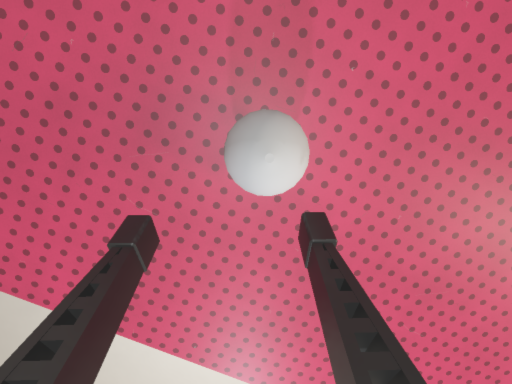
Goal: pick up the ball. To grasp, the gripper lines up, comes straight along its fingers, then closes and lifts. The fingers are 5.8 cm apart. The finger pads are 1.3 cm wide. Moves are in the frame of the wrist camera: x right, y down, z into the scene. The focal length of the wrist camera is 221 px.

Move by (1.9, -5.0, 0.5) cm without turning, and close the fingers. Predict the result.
It slips out as the fingers close.

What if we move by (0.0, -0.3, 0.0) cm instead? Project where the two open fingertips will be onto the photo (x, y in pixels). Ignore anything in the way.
(156, 221) and (299, 219)

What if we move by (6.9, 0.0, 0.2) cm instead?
(326, 228) and (464, 225)

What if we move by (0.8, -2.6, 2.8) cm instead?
(196, 171) and (304, 169)

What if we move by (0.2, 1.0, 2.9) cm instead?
(184, 239) and (291, 237)

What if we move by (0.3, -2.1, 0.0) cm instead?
(162, 175) and (305, 174)
